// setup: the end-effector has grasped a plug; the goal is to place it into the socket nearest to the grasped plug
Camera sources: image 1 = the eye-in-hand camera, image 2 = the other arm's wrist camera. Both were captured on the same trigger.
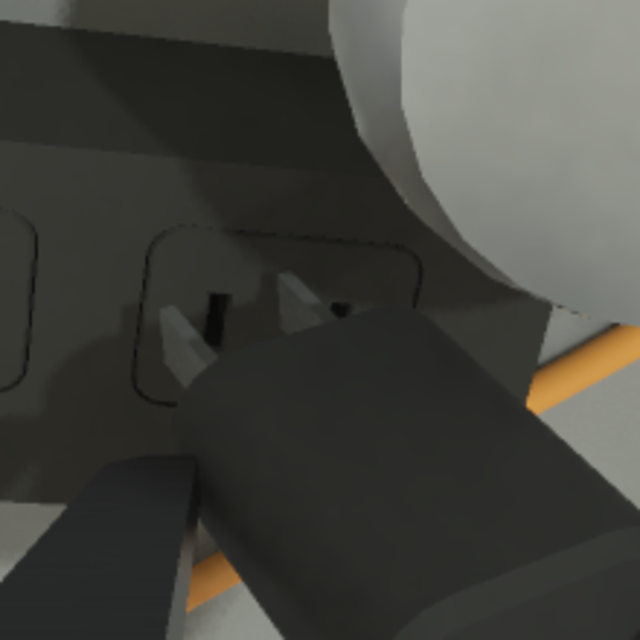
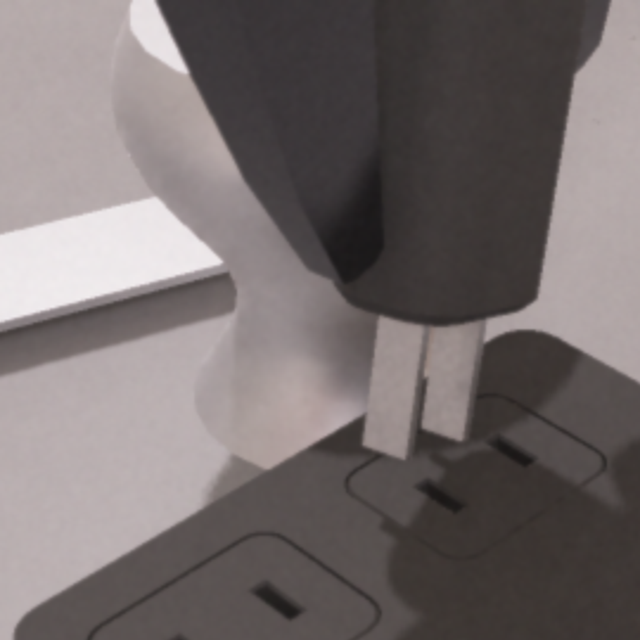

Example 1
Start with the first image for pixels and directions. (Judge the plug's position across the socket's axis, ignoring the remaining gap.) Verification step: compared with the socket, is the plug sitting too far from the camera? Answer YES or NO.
NO
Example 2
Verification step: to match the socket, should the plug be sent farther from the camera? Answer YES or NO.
YES
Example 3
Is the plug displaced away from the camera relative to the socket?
No
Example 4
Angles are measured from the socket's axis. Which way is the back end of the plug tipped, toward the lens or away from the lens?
Toward the lens
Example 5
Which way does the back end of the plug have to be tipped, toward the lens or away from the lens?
Away from the lens
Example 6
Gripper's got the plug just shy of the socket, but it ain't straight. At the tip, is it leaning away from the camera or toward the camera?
Away
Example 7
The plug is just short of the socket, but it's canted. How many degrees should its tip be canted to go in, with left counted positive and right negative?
-22°
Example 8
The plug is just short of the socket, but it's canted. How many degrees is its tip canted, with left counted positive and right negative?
+22°
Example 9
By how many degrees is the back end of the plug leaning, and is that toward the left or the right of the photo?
22°, toward the right.
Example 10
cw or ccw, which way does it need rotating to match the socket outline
cw
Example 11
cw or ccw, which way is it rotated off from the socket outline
ccw
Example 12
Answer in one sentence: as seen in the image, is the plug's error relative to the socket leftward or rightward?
Its error is leftward.
